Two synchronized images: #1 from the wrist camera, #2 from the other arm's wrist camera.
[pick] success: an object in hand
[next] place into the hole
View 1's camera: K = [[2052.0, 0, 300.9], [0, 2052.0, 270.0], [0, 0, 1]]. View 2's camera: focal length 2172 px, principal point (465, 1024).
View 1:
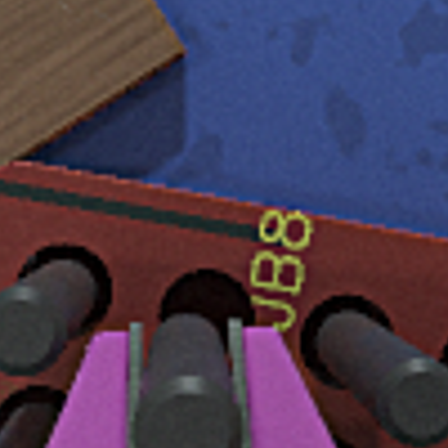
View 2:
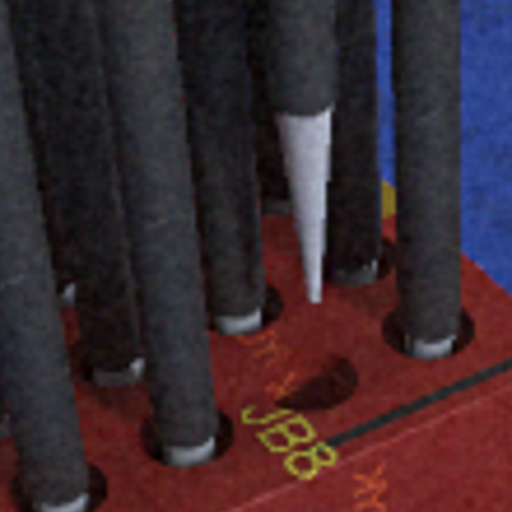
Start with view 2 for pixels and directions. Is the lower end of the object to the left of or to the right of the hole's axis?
right

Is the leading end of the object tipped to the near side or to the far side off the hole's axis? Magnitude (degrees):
near side, 0.2 degrees

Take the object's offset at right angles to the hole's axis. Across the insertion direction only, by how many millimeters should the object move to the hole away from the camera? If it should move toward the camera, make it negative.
-2.6 mm

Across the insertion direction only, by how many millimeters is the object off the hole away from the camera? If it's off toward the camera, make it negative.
+2.6 mm

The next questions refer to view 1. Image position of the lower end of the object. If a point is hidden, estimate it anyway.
(185, 334)

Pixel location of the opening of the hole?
(206, 317)

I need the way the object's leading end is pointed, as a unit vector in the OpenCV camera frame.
[-0.06, -0.04, 1.00]

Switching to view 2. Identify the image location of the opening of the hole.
(310, 380)

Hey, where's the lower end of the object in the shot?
(314, 300)

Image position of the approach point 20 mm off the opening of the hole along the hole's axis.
(300, 232)

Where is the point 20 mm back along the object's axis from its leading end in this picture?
(305, 142)

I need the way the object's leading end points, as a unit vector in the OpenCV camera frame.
[-0.01, 0.57, 0.82]

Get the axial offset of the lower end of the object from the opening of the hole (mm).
9.2 mm

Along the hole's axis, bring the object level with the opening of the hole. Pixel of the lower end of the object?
(318, 365)

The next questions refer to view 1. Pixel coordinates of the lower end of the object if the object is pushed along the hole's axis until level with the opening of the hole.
(184, 328)
